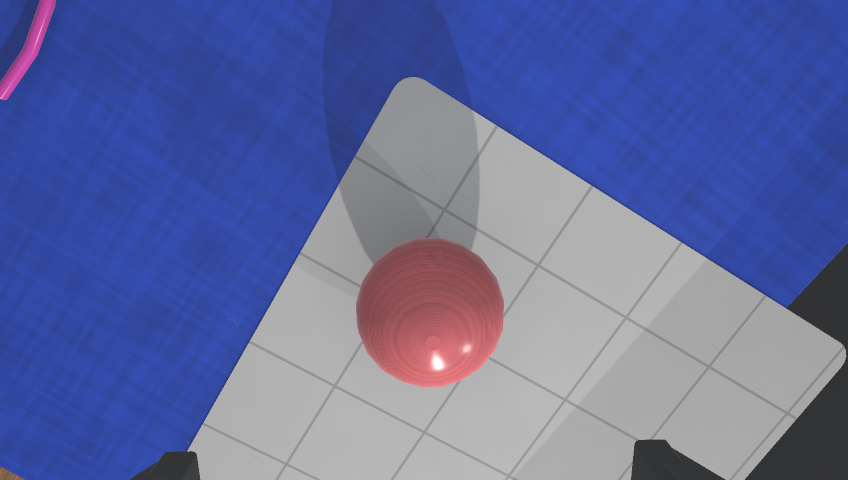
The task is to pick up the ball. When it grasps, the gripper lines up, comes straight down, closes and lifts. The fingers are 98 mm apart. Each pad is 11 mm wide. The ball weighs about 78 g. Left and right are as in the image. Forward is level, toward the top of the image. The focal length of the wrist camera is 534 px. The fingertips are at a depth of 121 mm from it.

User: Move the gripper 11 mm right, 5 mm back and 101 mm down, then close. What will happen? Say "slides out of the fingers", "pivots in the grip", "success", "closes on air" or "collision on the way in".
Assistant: success

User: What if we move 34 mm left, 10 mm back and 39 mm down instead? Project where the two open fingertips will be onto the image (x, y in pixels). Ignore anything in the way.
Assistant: [141, 417] and [466, 409]

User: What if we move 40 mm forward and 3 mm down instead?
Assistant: [187, 303] and [643, 294]

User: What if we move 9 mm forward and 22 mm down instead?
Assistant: [229, 390] and [601, 381]

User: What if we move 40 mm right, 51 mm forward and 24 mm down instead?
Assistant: [381, 231] and [773, 224]

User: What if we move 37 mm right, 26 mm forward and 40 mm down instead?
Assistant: [372, 303] and [710, 296]
